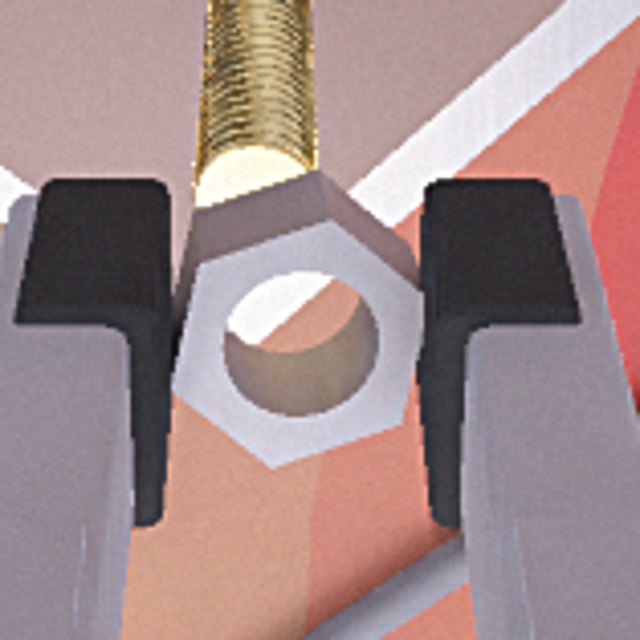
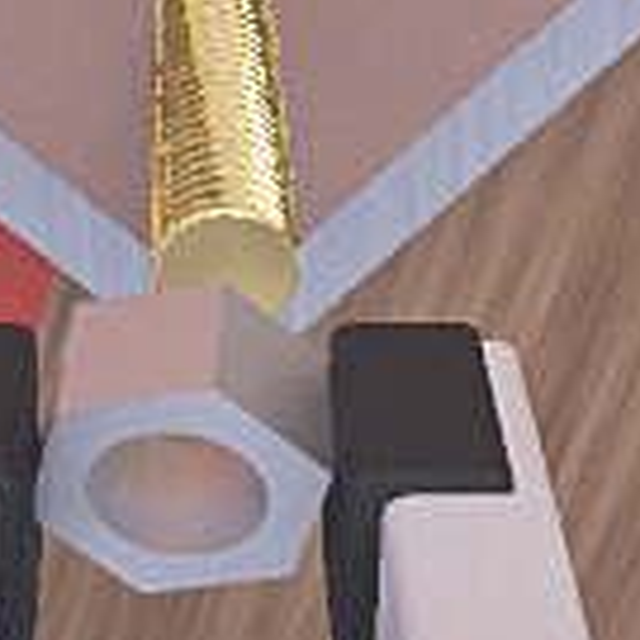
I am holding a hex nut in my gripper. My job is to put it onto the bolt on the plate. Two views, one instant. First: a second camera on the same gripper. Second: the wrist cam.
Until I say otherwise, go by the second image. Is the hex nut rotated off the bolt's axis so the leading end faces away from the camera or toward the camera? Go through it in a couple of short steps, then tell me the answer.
Leading end at (189, 382)
10 mm back along its center line: (177, 493)
If it were straight, that would be at (191, 473)
The difference has a component of 21.8 px away from the camera
At about 11.77 px/mm, that's 21.8 / 11.77 = 1.9 mm
Its back end leans asin(1.9 / 10) = 11° that way, so its leading end points toward the camera
Answer: Toward
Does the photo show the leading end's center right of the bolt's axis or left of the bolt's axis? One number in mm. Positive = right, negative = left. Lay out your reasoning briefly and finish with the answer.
Leading end at (189, 382), bolt at (226, 273)
Gap along the axis ≈ 13.1 mm
Pushed straight on, it lands at (188, 278)
Its miss has a component of 38.8 px left
Scale that way ≈ 12.68 px/mm
Offset = 38.8 / 12.68 = 3.1 mm
Answer: -3.1
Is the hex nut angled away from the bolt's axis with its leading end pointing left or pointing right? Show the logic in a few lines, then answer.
Leading end at (189, 382)
10 mm back along its center line: (177, 493)
If it were straight, that would be at (191, 473)
The difference has a component of 14.9 px left
At about 14.54 px/mm, that's 14.9 / 14.54 = 1.0 mm
Its back end leans asin(1.0 / 10) = 6° that way, so its leading end points right
Answer: Right
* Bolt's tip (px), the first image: (255, 197)
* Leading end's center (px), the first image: (288, 284)
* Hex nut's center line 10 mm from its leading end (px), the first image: (301, 344)
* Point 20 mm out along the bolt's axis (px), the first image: (252, 343)
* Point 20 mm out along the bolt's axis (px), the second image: (234, 437)
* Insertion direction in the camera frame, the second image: [0.00, -0.37, 0.93]
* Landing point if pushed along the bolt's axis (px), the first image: (288, 193)
